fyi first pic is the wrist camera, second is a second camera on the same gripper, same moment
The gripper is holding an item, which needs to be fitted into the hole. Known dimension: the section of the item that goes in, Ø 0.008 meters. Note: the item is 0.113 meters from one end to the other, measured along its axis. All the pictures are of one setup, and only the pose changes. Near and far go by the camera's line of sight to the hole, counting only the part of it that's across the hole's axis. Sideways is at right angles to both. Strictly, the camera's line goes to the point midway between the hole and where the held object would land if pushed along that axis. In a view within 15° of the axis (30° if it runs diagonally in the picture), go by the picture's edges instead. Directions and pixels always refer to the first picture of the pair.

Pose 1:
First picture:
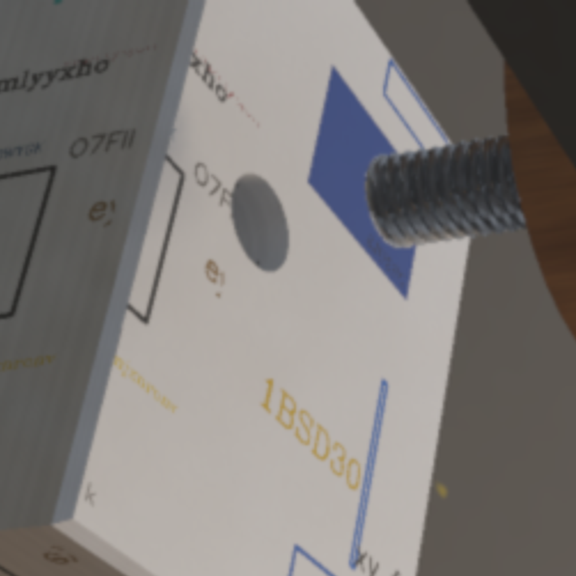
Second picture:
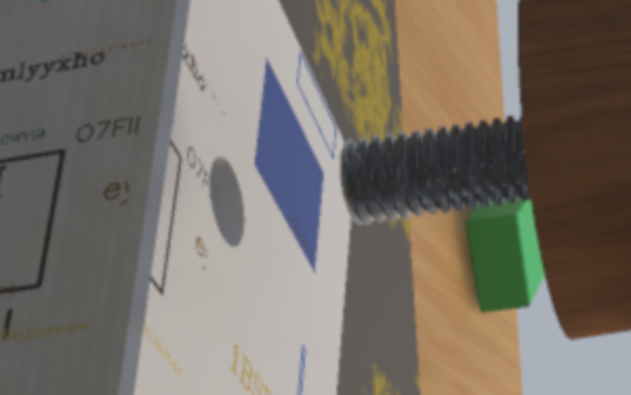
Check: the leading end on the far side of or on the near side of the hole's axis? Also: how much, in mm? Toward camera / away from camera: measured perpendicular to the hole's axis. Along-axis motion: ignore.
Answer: 0 mm

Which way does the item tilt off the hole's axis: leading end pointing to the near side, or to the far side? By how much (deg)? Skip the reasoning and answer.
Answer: 0°

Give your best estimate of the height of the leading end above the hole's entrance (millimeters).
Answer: 13 mm

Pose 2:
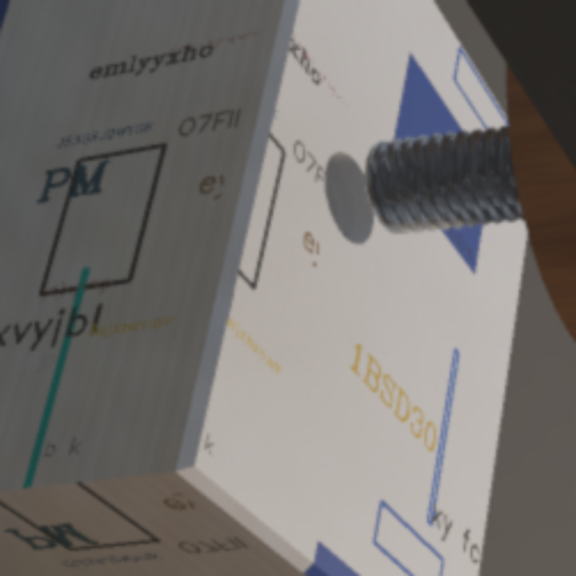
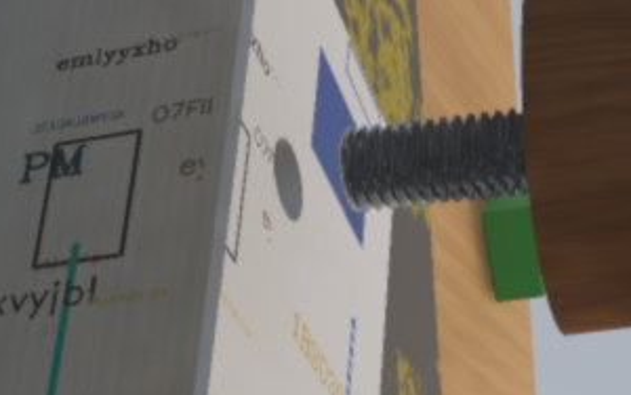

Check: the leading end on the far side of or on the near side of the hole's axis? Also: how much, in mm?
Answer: Near side, 12 mm

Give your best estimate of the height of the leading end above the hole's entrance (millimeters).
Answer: 10 mm

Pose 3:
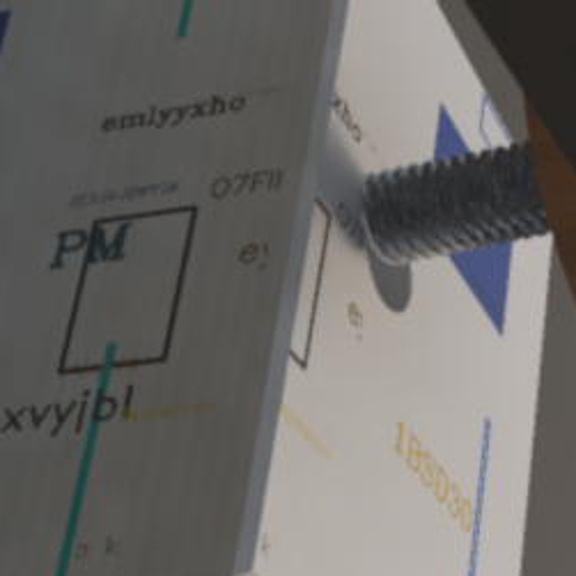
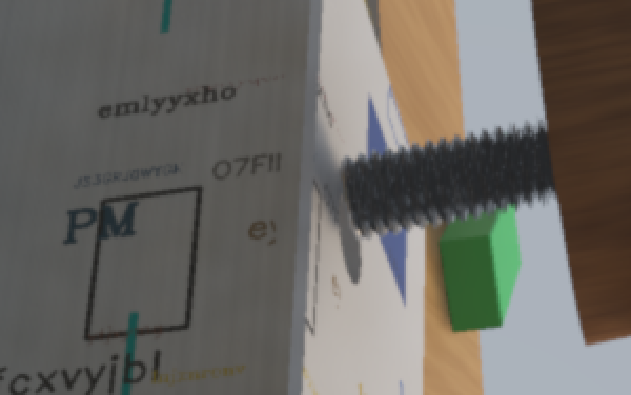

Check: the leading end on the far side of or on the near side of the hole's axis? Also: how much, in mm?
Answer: Near side, 3 mm

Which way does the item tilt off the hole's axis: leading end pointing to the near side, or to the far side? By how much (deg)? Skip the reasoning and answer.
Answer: Near side, 2°

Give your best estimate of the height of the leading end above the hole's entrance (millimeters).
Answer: 1 mm

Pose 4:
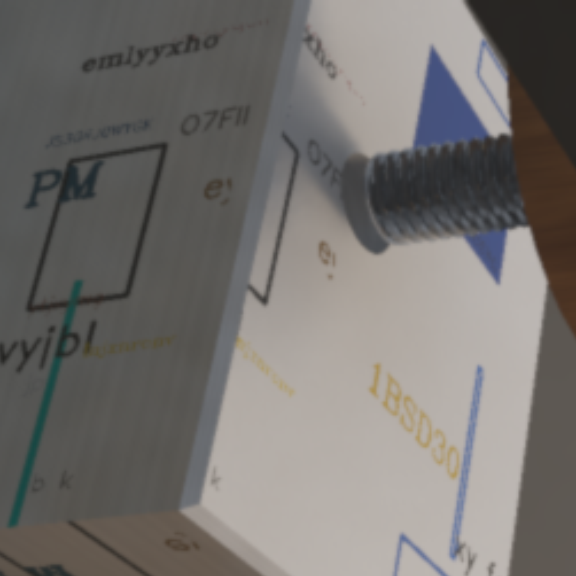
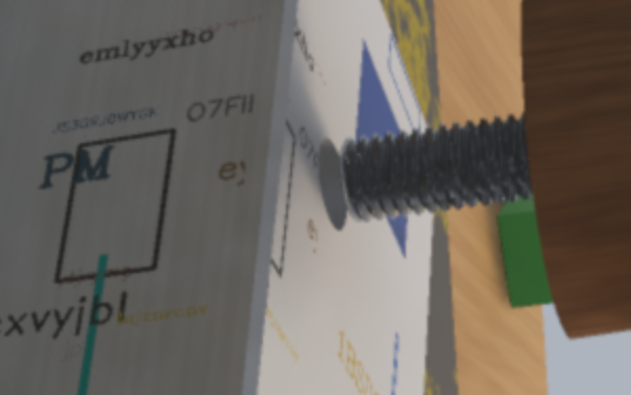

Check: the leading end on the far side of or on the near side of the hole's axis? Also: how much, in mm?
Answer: 0 mm

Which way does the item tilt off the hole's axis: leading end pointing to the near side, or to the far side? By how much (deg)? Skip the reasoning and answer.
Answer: 0°

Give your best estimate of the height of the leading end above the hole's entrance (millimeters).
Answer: 2 mm

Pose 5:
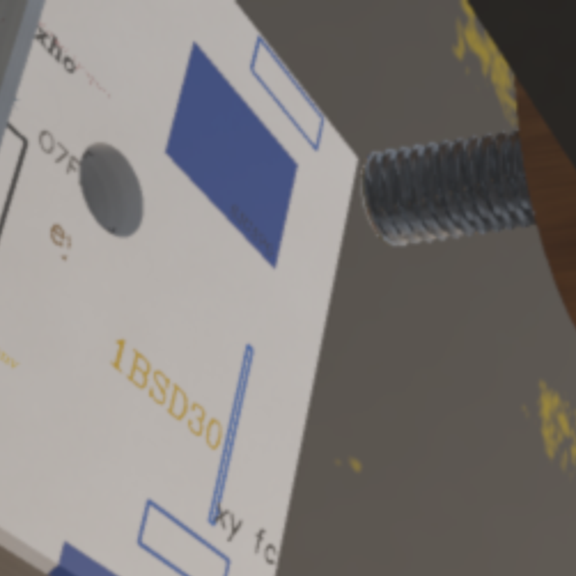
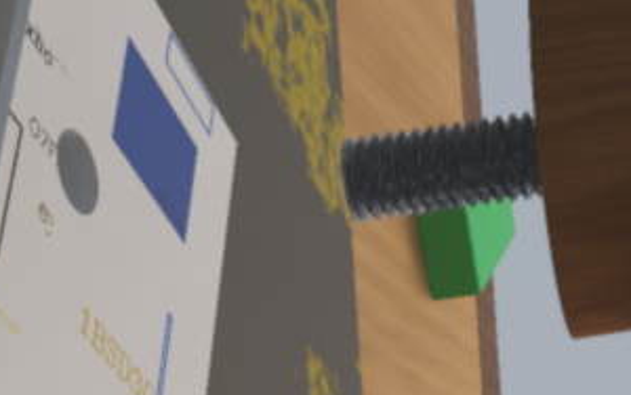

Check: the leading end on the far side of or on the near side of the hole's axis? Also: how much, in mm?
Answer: Near side, 5 mm

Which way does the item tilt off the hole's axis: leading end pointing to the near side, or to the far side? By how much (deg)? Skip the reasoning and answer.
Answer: Near side, 3°

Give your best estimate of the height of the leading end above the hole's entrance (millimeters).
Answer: 30 mm

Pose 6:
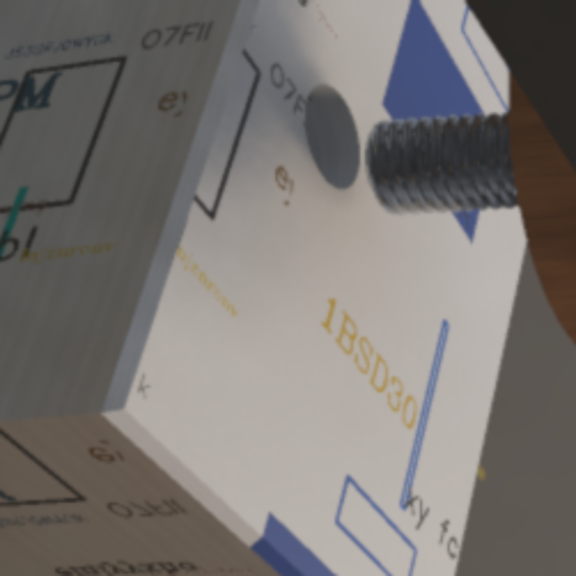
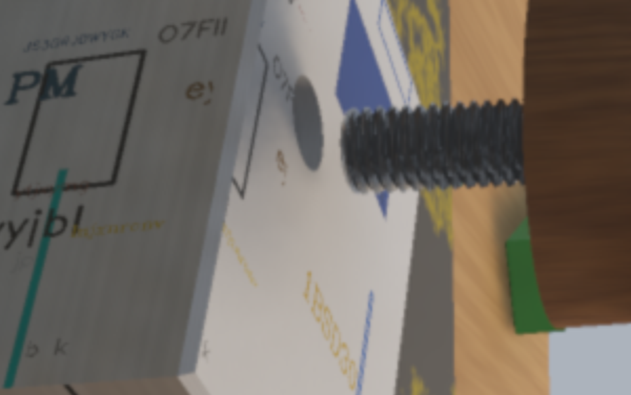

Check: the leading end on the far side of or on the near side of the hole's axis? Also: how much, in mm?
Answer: Far side, 2 mm

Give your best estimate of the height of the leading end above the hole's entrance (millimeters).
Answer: 3 mm
